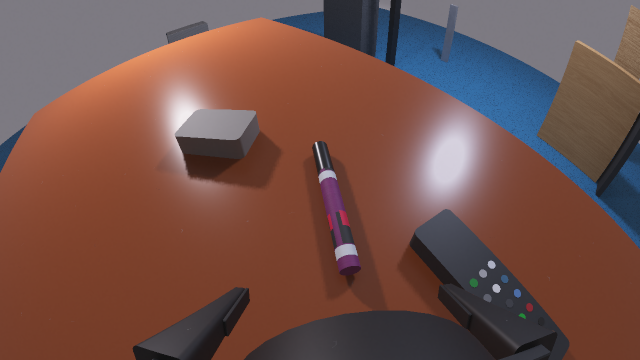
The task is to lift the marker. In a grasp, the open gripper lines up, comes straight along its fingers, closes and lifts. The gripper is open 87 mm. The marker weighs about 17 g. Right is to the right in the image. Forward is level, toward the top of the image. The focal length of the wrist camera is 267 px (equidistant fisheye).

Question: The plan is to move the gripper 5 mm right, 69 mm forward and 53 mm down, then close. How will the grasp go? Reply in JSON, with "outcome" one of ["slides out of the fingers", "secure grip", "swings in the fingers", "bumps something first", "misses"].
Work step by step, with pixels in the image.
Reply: Open fingertips: (285, 231) and (400, 230)
Their height above the table: 18 mm
Way in: clear.
The fingers overlap it by 1 mm from their tips.
They meet a corner or a slope.
That's too steep for friction to hold.
Answer: {"outcome": "slides out of the fingers"}
